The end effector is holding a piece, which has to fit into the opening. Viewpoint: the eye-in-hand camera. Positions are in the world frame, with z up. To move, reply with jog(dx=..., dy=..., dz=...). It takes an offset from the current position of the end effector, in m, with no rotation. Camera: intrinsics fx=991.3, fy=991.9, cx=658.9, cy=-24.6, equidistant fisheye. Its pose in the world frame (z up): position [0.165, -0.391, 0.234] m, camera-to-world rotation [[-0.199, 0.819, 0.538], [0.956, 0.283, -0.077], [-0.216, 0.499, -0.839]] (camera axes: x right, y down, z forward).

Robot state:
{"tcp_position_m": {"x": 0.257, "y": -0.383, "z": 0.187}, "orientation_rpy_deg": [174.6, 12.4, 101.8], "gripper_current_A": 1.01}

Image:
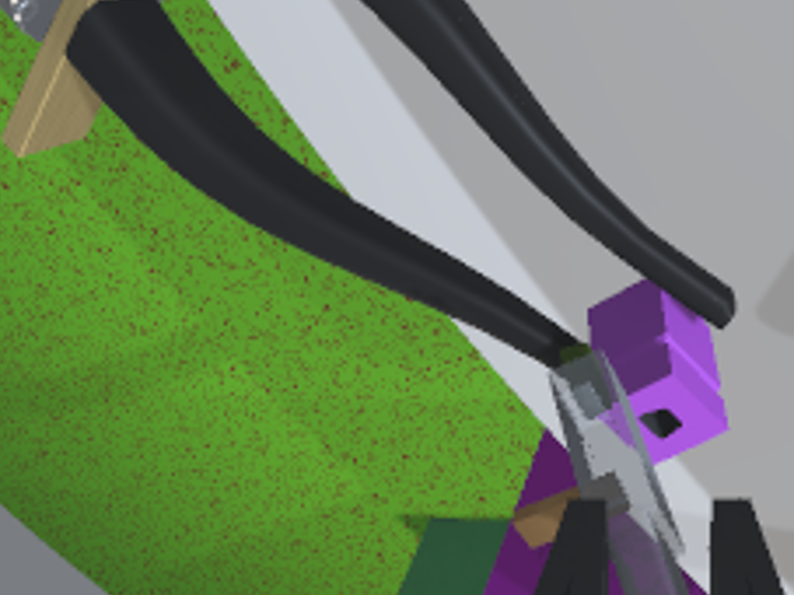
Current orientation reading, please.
[174.6, 12.4, 101.8]
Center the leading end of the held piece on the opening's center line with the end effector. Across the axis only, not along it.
jog(dx=0.014, dy=0.014, dz=-0.001)
